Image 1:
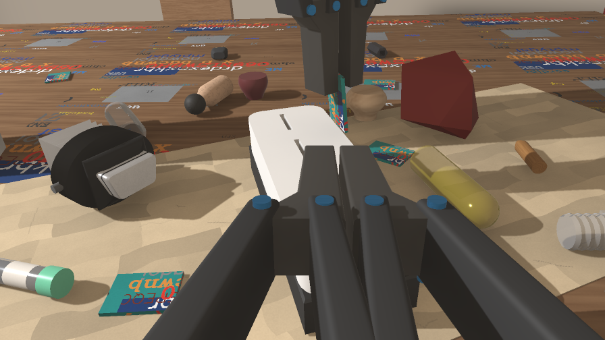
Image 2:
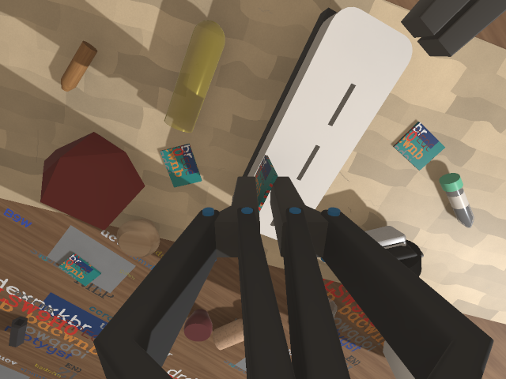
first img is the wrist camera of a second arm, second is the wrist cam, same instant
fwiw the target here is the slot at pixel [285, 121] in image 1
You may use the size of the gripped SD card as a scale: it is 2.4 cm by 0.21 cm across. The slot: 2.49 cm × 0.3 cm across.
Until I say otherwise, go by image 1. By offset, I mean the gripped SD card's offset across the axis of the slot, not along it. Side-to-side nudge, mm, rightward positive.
-31.3 mm

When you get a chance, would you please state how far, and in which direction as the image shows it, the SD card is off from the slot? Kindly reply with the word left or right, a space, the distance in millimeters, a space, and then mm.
right 31.3 mm

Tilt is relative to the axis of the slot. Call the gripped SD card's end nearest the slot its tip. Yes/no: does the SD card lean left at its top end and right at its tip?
yes

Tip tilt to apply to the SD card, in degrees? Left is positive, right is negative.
+5°

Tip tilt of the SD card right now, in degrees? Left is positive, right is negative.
-5°

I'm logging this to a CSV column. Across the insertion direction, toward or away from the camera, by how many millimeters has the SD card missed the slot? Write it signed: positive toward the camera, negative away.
13.4

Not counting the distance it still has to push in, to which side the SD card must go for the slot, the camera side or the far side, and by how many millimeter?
To the far side, 13.4 mm.

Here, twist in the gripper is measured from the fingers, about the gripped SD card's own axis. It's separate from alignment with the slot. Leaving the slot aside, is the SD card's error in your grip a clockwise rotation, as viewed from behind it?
Yes

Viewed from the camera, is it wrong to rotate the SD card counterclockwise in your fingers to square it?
No
